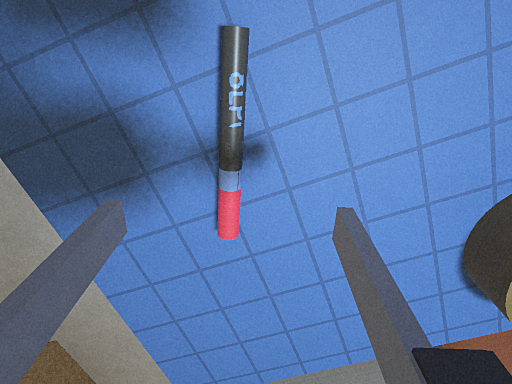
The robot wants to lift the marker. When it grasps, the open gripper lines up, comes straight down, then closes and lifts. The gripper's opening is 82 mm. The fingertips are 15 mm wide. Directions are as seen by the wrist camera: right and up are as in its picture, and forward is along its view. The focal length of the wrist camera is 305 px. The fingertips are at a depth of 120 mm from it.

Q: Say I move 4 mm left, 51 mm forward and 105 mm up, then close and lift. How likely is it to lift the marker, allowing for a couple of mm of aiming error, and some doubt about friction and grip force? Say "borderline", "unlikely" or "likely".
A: borderline
